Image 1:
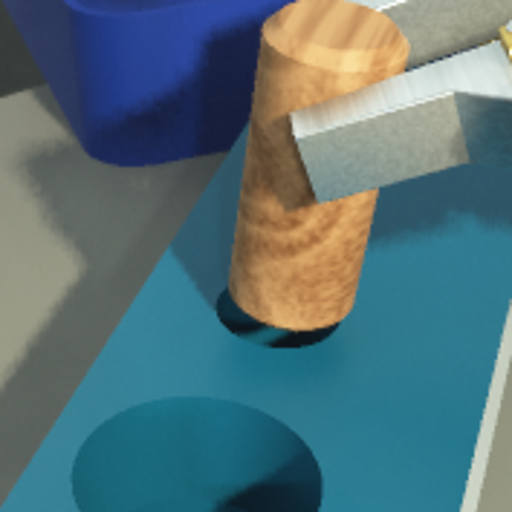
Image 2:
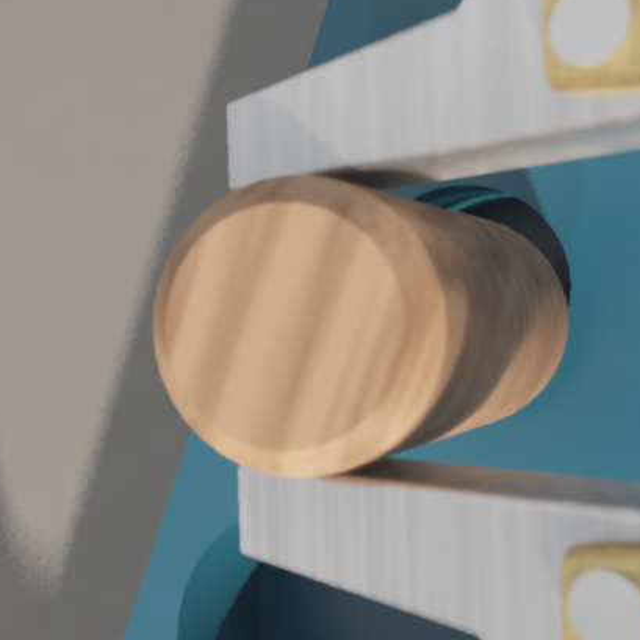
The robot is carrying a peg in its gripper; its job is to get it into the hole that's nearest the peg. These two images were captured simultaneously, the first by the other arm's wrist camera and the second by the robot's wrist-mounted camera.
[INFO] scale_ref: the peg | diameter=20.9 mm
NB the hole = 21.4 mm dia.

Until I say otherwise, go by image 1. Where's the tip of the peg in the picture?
(289, 300)
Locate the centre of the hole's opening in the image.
(278, 309)
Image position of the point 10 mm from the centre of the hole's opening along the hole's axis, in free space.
(284, 260)
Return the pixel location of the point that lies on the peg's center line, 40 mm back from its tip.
(329, 76)
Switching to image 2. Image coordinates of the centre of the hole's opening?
(458, 288)
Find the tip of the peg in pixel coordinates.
(457, 321)
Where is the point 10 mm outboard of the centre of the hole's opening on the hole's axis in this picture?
(427, 286)
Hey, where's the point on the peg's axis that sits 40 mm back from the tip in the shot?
(318, 325)
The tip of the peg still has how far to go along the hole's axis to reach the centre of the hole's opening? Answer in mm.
4.5 mm
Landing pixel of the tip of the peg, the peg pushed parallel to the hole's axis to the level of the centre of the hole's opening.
(470, 321)
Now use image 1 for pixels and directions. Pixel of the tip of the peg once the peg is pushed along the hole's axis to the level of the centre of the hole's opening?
(287, 322)
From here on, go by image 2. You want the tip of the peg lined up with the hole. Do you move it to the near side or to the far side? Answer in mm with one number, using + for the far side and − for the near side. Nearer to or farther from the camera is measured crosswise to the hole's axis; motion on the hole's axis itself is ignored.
1.4
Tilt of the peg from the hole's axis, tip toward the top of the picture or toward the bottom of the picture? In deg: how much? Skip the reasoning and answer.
Up, 0.3°
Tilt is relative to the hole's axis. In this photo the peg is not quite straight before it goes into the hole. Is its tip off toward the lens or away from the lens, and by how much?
Away from the lens, 2.6°
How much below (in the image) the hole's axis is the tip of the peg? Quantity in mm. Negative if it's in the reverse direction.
3.4
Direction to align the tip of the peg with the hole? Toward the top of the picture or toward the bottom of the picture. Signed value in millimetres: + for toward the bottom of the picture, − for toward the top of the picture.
-3.4
